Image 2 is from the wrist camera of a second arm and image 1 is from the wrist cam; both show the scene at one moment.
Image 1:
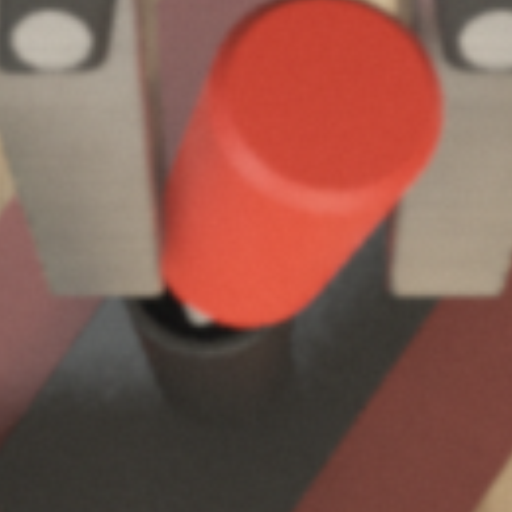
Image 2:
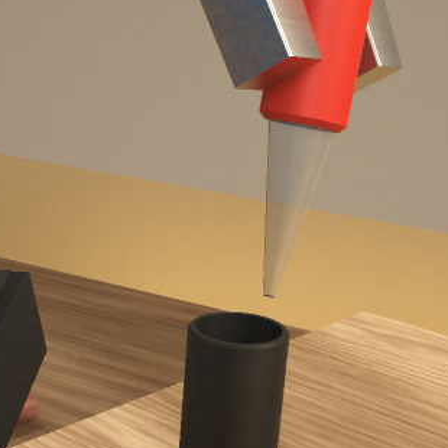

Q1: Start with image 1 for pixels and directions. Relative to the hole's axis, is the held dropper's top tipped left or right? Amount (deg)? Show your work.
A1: Tip at (199, 311)
50 mm back along its center line: (292, 155)
If it were straight, that would be at (167, 158)
The difference has a component of 124.8 px right
At about 15.52 px/mm, that's 124.8 / 15.52 = 8.0 mm
Its top leans asin(8.0 / 50) = 9° that way, so its tip points left
Answer: Right, 9°
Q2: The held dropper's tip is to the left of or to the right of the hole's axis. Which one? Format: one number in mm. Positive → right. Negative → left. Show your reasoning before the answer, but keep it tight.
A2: Tip at (199, 311), hole at (205, 267)
Gap along the axis ≈ 7.2 mm
Pushed straight in, it lands at (202, 326)
Its miss has a component of 2.4 px left
Scale that way ≈ 10.44 px/mm
Offset = 2.4 / 10.44 = 0.2 mm
Answer: -0.2
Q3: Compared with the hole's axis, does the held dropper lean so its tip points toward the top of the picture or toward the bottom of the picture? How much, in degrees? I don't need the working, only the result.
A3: 0°
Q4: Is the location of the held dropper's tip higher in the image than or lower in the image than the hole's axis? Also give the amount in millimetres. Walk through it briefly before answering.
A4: Tip at (199, 311), hole at (205, 267)
Gap along the axis ≈ 7.2 mm
Pushed straight in, it lands at (202, 326)
Its miss has a component of 58.7 px toward the bottom of the picture
Scale that way ≈ 10.13 px/mm
Offset = 58.7 / 10.13 = 5.8 mm
Answer: Lower, 5.8 mm
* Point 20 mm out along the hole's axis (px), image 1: (196, 215)
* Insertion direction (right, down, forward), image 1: [0.00, -0.02, 1.00]
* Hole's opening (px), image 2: (239, 327)
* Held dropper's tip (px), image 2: (269, 296)
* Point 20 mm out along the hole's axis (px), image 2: (249, 211)
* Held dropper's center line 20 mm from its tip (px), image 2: (292, 173)
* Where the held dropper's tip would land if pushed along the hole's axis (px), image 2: (265, 337)
